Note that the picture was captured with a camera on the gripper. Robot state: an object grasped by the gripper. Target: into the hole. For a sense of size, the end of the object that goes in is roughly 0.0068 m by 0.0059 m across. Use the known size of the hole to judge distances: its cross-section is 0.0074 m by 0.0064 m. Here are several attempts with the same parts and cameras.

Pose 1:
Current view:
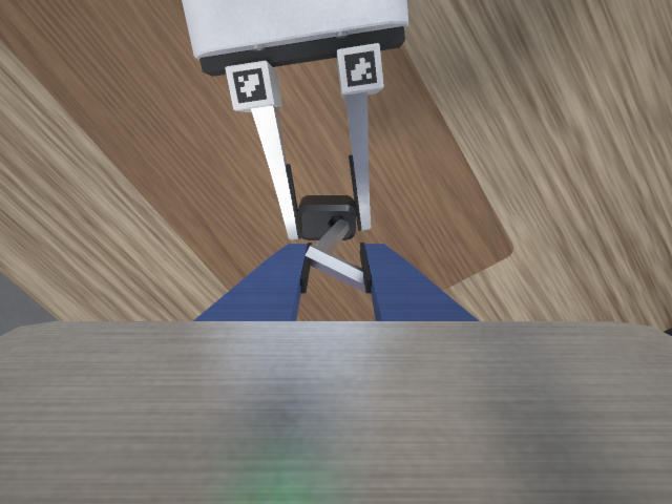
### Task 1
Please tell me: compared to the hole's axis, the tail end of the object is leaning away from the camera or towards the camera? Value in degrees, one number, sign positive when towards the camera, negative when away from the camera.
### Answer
12

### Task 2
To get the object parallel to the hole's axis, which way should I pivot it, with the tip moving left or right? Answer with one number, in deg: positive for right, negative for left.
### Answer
-9

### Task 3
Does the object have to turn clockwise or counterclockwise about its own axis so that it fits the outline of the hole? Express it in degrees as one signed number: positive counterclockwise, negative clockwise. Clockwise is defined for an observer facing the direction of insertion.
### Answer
24
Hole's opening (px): [337, 223]
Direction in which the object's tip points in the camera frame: [0.16, -0.24, 0.96]

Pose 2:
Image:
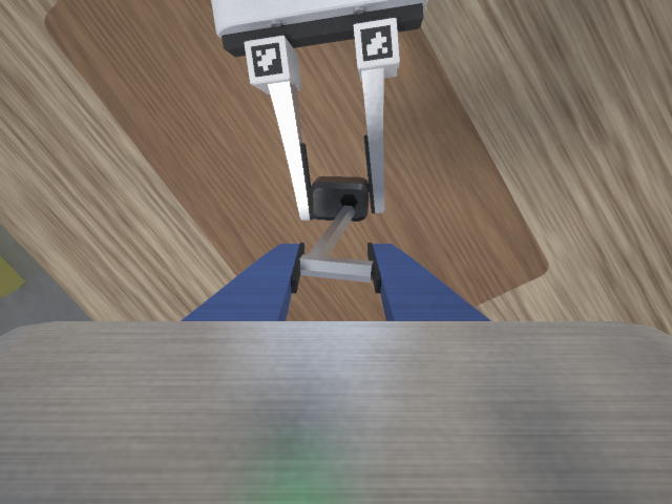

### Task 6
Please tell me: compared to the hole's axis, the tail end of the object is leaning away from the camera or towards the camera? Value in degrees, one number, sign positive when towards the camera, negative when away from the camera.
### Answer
-4

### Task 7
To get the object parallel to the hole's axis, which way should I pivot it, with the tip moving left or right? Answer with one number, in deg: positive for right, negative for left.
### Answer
-7

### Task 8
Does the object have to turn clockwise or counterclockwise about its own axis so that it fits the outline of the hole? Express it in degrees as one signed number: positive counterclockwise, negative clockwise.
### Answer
-1
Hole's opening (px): [348, 202]
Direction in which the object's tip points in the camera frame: [0.24, -0.40, 0.89]

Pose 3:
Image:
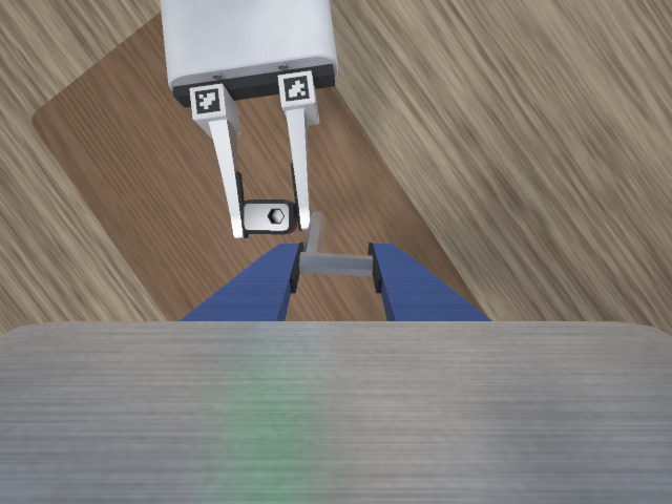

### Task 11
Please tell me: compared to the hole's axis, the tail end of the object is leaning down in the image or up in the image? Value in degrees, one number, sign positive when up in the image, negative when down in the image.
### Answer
-15

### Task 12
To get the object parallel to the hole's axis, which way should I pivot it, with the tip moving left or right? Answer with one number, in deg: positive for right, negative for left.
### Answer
2

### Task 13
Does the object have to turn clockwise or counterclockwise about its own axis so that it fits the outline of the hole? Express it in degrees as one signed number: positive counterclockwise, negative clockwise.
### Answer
3
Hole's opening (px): [275, 216]
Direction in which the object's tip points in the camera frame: [0.00, -0.34, 0.94]
